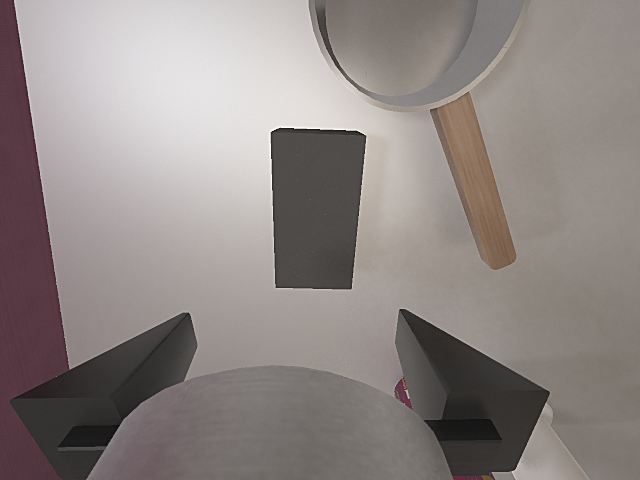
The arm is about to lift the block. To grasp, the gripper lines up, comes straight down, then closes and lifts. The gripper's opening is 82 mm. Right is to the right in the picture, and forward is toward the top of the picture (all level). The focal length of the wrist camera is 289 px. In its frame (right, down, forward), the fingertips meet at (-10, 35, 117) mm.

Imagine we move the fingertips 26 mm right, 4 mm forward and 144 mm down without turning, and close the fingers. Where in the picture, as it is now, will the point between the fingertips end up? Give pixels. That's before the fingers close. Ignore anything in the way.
(336, 207)

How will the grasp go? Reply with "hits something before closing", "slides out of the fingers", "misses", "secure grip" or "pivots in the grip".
hits something before closing

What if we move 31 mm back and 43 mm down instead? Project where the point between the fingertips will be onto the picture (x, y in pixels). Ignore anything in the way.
(302, 318)

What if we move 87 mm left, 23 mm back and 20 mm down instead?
(126, 336)

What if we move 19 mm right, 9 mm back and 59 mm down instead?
(334, 272)

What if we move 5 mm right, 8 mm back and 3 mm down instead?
(309, 336)

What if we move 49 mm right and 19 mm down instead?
(402, 299)

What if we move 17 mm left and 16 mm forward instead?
(250, 295)

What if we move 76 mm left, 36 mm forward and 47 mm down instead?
(147, 207)

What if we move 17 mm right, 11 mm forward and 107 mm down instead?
(328, 214)
